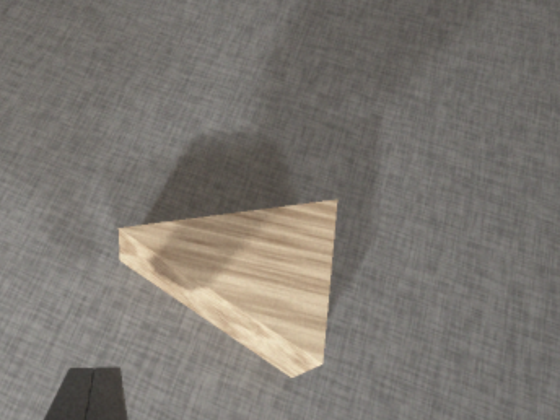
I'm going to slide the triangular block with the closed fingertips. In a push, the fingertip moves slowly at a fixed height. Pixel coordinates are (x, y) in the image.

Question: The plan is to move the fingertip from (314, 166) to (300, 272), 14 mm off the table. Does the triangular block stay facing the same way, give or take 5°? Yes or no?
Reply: No
